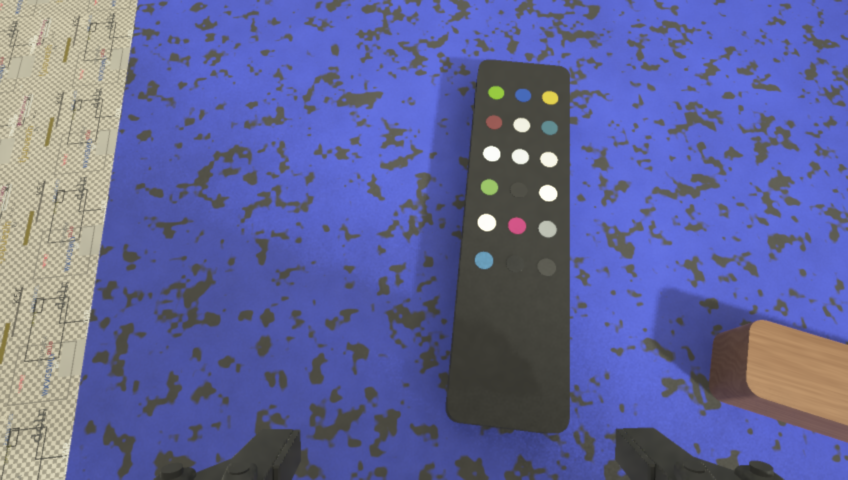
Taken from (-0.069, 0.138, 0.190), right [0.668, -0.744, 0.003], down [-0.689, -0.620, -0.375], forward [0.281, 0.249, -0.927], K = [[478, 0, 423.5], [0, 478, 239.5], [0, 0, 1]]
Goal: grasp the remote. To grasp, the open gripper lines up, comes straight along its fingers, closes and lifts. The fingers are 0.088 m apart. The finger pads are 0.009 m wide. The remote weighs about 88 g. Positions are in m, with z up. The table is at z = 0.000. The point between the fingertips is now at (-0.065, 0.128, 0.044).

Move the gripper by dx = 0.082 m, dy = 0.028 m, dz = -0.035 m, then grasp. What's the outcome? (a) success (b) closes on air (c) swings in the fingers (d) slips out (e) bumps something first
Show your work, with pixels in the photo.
Open fingertips: (423, 231) and (636, 231)
Their height above the table: 0.009 m
Way in: clear.
The fingers overlap it by 0.011 m from their tips.
Width at the pads: 0.042 m
Once gripped, the pads press on it about 5° from head-on.
Weight: about 88 g
Center of mass: (513, 225)
The pads can hold that.
Answer: a

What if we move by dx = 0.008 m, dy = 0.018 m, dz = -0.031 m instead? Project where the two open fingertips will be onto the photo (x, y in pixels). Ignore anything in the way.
(303, 386) and (552, 386)

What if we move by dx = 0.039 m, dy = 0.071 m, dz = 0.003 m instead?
(241, 197) and (504, 196)

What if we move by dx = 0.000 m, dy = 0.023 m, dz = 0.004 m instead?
(241, 385) and (550, 384)

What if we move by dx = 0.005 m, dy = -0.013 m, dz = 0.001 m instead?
(345, 464) and (664, 463)

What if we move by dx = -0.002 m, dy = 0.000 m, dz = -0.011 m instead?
(304, 449) and (597, 448)
